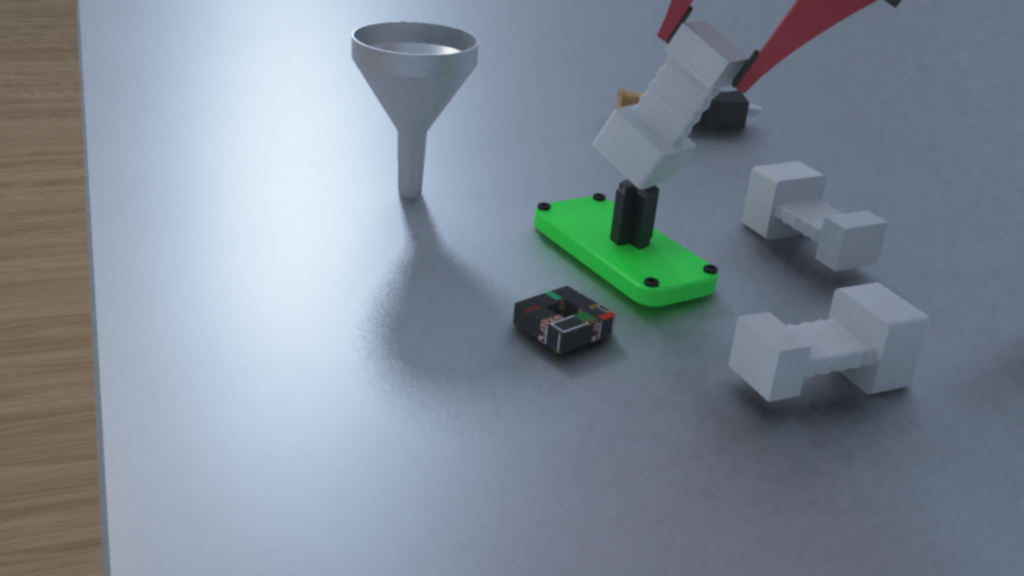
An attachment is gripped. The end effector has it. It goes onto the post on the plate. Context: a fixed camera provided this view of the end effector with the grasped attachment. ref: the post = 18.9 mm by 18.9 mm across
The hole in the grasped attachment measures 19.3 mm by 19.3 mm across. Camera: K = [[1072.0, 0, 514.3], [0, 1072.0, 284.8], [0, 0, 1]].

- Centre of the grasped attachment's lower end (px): [632, 162]
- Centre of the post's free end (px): [638, 185]
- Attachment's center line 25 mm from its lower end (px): [663, 117]
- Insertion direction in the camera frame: [-0.08, 0.88, 0.46]
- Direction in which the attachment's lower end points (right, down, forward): [-0.47, 0.69, 0.55]
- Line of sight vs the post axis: 68.7 degrees
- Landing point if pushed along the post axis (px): [629, 180]
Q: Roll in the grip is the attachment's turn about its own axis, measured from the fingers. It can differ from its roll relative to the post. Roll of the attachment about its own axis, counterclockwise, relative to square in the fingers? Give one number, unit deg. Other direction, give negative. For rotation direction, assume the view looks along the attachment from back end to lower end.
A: -22.0
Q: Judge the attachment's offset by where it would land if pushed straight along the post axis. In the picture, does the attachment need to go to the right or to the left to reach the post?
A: It needs to go to the right.
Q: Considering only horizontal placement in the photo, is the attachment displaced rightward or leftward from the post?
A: It's displaced leftward.
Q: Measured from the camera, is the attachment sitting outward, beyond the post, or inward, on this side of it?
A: Outward
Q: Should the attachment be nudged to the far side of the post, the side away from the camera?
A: No
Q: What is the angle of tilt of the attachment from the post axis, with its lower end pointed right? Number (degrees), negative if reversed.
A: -24.7
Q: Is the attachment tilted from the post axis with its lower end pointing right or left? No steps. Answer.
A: Left
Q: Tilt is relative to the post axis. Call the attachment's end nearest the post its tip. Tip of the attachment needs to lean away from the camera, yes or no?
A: No
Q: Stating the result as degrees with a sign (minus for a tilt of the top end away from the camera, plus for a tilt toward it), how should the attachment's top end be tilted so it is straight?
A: -6.8°
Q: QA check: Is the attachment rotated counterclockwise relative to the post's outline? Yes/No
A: Yes
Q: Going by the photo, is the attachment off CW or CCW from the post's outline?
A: It's off 21.6° CCW.
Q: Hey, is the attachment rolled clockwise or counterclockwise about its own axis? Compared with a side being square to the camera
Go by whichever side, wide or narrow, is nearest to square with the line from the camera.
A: Clockwise
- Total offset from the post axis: 6 mm
